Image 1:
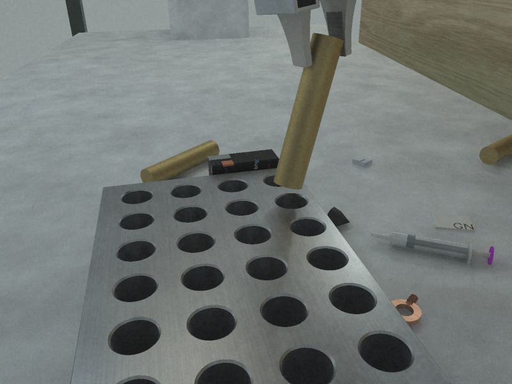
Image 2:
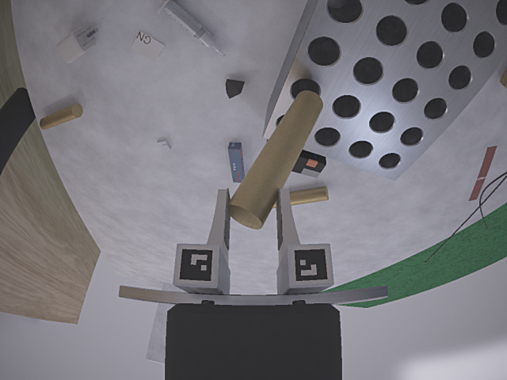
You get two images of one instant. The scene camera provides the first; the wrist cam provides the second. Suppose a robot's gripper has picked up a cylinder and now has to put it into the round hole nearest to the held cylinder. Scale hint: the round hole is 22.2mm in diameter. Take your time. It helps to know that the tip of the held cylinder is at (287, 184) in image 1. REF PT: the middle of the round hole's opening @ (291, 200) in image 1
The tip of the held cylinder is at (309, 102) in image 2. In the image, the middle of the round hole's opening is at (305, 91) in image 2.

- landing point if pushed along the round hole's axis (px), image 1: (287, 201)

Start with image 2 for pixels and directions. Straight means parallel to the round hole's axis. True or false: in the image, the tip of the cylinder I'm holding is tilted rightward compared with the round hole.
True

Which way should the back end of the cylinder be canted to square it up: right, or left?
It should be canted right.
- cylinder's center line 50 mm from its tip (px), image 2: (283, 147)
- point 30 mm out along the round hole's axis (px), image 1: (292, 162)
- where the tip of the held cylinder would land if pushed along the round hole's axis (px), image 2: (308, 93)
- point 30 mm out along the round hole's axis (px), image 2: (306, 114)
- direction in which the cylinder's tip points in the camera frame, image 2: [0.45, -0.76, 0.47]
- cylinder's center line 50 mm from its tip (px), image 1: (306, 114)
